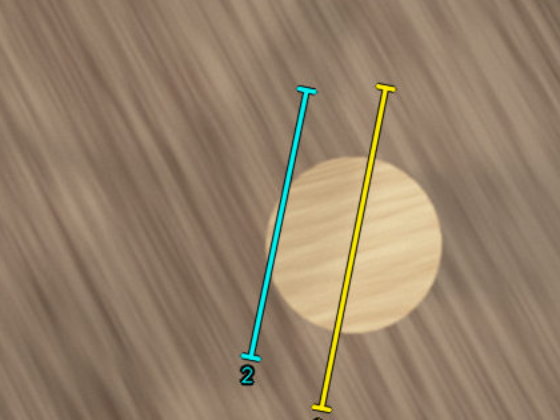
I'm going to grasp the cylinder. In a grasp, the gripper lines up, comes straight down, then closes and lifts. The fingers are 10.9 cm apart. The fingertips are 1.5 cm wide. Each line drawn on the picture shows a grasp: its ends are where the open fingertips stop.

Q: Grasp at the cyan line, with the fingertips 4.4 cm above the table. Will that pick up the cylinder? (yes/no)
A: no
